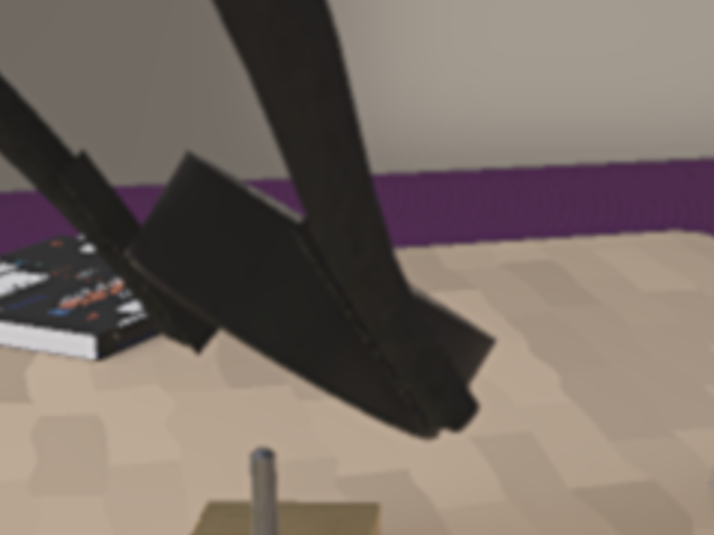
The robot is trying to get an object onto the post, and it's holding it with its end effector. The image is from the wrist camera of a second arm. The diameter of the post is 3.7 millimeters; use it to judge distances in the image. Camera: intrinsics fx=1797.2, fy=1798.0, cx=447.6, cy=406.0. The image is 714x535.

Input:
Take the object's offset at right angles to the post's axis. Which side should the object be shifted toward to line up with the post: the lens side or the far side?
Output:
the far side
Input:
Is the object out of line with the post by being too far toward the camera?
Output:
Yes
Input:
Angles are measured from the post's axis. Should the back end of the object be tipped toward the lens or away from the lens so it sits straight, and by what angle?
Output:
Toward the lens, 11°
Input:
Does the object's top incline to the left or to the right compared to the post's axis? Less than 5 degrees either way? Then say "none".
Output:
right
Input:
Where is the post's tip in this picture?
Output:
(262, 448)
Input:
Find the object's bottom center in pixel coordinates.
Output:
(281, 348)
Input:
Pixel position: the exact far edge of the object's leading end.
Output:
(265, 322)
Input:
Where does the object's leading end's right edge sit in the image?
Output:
(434, 439)
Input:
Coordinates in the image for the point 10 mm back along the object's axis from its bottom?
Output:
(320, 284)
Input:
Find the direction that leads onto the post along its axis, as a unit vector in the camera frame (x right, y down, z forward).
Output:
[0.01, 0.95, 0.32]
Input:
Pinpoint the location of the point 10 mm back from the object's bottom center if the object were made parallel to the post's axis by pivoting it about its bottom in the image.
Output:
(278, 275)
